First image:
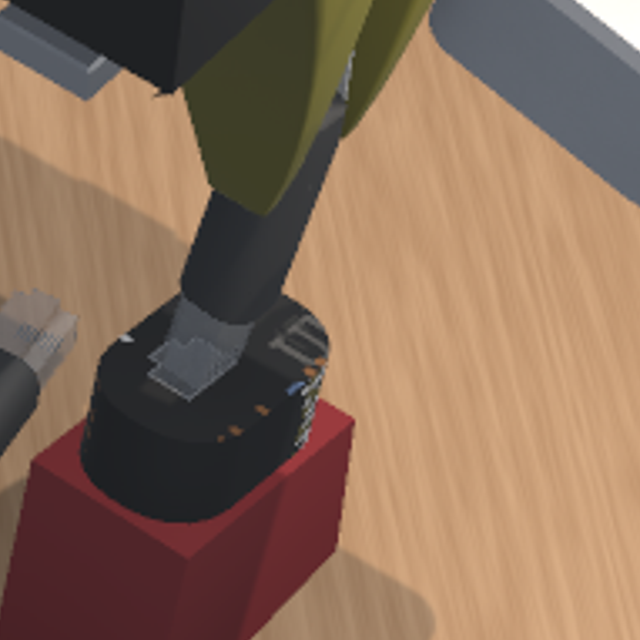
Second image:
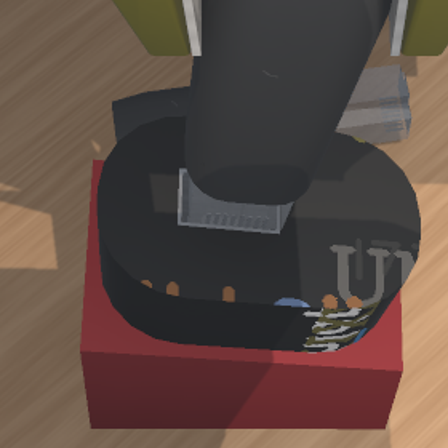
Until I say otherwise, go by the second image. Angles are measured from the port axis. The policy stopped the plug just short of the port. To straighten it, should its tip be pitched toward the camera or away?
Its tip should be pitched toward the camera.

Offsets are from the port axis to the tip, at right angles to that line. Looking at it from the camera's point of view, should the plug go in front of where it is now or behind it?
behind

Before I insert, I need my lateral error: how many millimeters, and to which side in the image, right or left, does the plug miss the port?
0.7 mm, right
